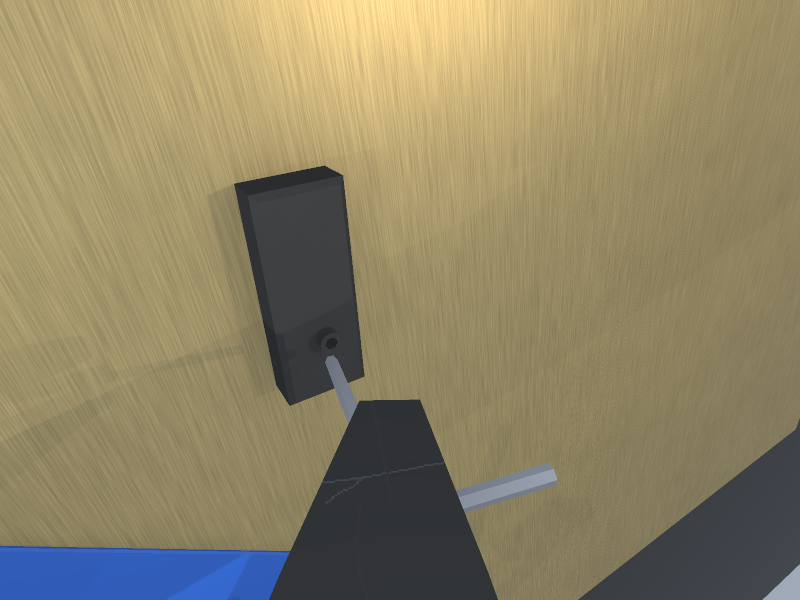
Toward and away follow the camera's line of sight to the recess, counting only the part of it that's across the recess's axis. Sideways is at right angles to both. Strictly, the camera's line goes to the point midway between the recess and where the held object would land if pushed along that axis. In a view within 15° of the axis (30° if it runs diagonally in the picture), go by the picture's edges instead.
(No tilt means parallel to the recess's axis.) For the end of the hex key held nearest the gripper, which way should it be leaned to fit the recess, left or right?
right

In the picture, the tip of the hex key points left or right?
right

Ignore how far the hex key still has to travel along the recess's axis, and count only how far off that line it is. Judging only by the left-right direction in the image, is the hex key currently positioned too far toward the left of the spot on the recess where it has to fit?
Yes

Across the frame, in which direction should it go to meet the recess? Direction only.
right

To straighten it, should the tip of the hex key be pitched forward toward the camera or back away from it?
The tip should be pitched forward toward the camera.

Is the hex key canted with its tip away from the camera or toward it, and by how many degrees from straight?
Tip away from the camera, 20°

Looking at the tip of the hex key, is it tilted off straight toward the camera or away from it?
Away
